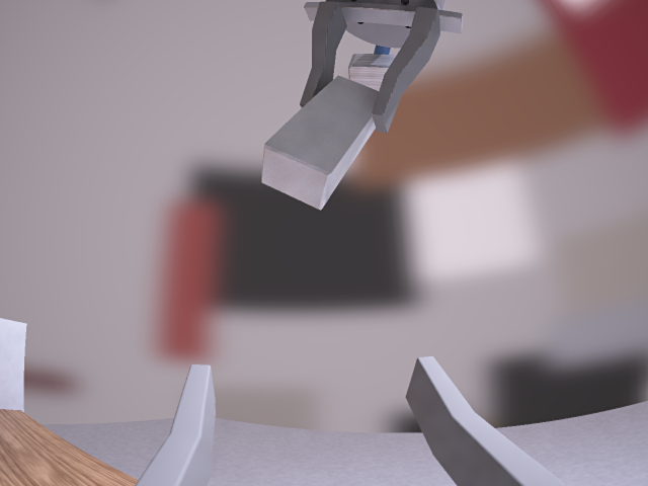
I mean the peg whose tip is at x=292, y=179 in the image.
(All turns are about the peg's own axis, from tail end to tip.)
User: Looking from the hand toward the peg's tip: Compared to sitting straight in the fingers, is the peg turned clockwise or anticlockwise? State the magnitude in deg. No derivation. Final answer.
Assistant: Anticlockwise, 16°
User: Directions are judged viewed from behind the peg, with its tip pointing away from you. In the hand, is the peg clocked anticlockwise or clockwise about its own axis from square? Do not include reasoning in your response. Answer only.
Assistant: Anticlockwise
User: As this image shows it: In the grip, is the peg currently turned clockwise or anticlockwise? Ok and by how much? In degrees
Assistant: Clockwise, 16°
